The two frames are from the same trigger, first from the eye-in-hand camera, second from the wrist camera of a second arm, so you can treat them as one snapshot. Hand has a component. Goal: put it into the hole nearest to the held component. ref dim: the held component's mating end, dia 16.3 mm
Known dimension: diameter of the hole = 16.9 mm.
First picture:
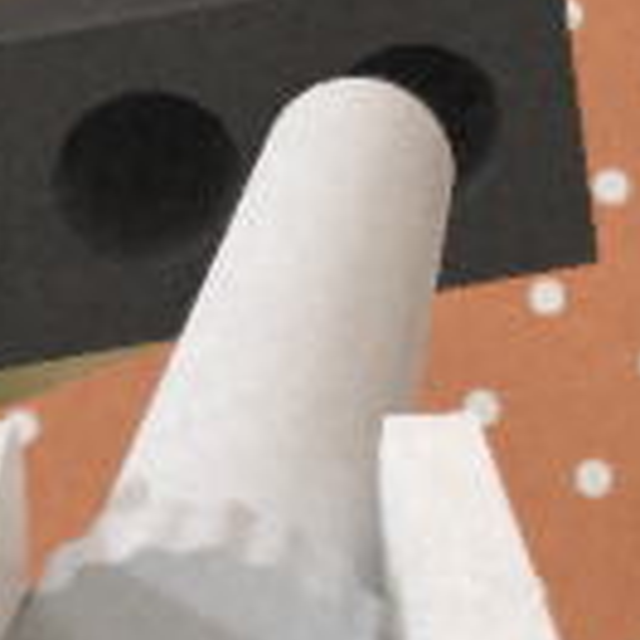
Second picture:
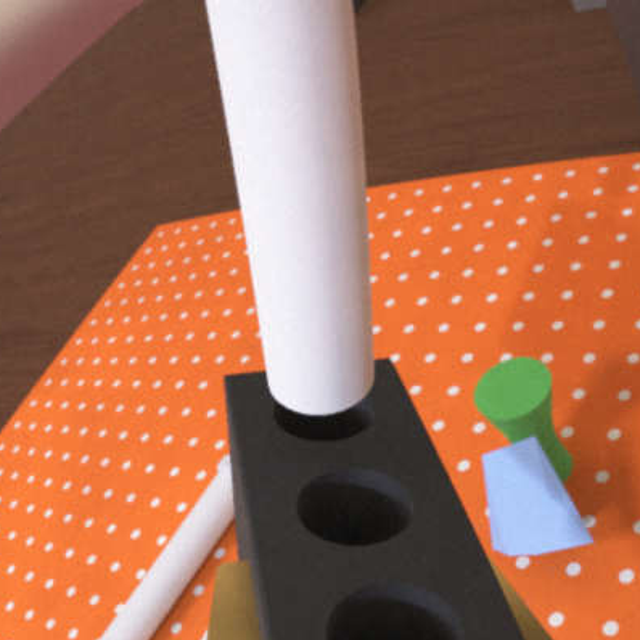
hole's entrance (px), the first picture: [413, 133]
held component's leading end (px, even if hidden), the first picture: [358, 167]
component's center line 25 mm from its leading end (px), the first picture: [332, 258]
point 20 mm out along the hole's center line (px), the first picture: [445, 213]
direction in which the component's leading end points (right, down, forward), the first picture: [0.11, -0.19, 0.98]
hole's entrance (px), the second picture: [323, 411]
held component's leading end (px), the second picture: [321, 380]
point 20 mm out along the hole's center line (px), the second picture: [322, 304]
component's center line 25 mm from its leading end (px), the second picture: [308, 246]
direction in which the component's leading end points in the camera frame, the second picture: [0.16, 0.70, 0.69]
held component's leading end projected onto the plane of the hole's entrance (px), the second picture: [321, 432]
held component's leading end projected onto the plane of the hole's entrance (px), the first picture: [346, 129]
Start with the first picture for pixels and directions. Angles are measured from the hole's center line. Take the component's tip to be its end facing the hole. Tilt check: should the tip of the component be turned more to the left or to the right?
left
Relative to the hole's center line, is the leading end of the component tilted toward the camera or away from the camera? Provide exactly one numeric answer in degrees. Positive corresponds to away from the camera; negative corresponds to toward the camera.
7
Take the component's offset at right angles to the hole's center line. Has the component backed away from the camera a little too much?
No
